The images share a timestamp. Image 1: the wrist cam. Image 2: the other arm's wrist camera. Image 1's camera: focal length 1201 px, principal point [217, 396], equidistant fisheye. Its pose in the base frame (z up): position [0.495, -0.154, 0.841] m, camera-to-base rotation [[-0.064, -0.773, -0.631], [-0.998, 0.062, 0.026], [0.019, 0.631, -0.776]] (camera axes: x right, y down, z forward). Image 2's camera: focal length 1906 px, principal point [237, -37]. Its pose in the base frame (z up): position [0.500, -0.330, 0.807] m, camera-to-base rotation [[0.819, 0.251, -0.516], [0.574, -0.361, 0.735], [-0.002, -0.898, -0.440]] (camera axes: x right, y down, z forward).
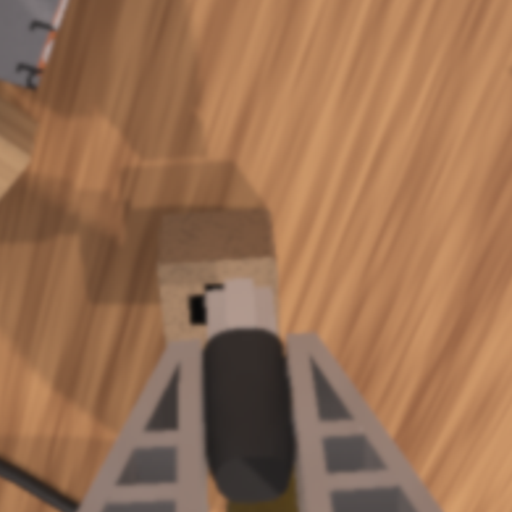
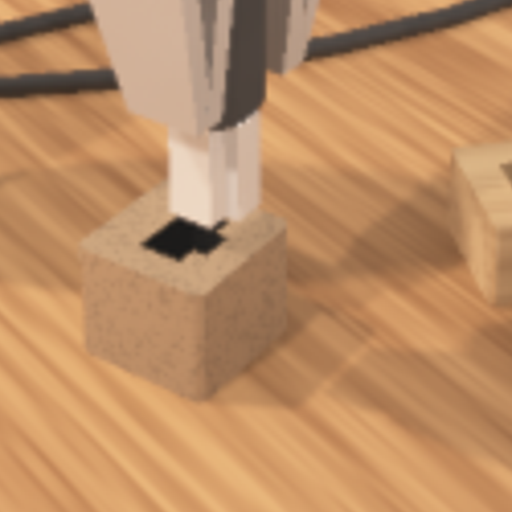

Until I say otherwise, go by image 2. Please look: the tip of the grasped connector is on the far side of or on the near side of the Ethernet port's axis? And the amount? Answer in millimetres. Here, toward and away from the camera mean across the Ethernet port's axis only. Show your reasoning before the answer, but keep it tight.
Image 2: tip at [216, 201], Ethernet port at [184, 233]
Image 1: tip at [239, 303], Ethernet port at [220, 308]
Let g be the gap along the axis, d the offset away from image 2's camera, and s the offset to the right in image 2
s ≈ 4.4 mm
In image 2 it looks 4.2 mm out along the axis: 0.83 g + 0.56 d - 0.01 s = 4.2
In image 1 it looks 3.5 mm across the axis (right is positive): -0.78 d - 0.62 s = 3.5
Solving: g = 10.5 mm, d = -8.0 mm
Final answer: 8.0 mm to the near side
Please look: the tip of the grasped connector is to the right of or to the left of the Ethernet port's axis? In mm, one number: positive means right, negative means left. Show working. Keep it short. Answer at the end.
Tip at [216, 201], Ethernet port at [184, 233]
Gap along the axis ≈ 10.5 mm
Pushed straight in, it lands at [216, 265]
Its miss has a component of 31.5 px right
Scale that way ≈ 7.17 px/mm
Offset = 31.5 / 7.17 = 4.4 mm
Final answer: 4.4
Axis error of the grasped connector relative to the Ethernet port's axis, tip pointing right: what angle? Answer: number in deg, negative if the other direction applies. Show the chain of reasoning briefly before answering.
Tip at [216, 201]
10 mm back along its center line: [215, 138]
If it were straight, that would be at [215, 137]
The difference has a component of 0.5 px left
At about 7.52 px/mm, that's 0.5 / 7.52 = 0.1 mm
Its back end leans asin(0.1 / 10) = 1° that way, so its tip points right
Final answer: 1
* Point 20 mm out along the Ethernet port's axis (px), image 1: [223, 373]
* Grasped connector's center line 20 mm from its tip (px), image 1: [244, 372]
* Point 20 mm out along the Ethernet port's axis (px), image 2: [182, 111]
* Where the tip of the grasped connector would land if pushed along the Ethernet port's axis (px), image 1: [237, 271]
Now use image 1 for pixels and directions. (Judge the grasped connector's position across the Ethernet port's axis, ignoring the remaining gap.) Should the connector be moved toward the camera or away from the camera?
away from the camera
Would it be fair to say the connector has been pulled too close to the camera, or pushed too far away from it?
pulled
